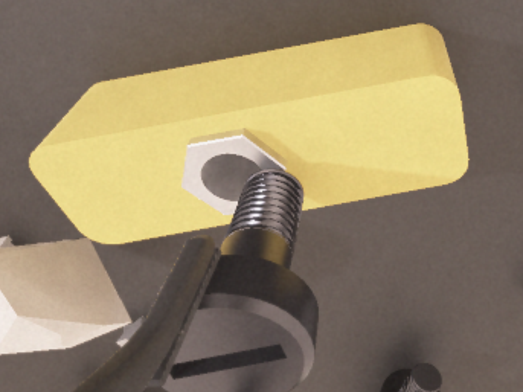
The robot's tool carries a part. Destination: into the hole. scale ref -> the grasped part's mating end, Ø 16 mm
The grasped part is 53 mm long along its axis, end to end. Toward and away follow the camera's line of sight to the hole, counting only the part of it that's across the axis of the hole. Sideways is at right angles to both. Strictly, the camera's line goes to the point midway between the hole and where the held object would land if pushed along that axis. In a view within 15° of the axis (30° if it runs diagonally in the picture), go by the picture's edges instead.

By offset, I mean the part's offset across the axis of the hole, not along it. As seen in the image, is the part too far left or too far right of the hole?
Too far right
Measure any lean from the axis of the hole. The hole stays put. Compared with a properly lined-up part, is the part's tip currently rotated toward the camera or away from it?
The tip is rotated 5° away from the camera.
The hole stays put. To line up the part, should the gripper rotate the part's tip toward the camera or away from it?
Rotate the tip 5° toward the camera.
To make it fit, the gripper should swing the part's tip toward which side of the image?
Left
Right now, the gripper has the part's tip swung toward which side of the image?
Right
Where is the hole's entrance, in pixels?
(233, 178)
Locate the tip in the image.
(274, 192)
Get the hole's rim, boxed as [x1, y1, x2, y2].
[200, 153, 265, 201]
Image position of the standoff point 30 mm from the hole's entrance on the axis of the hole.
(204, 263)
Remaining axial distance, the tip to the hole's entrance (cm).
0.30 cm
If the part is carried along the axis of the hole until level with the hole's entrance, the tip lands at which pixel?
(276, 185)
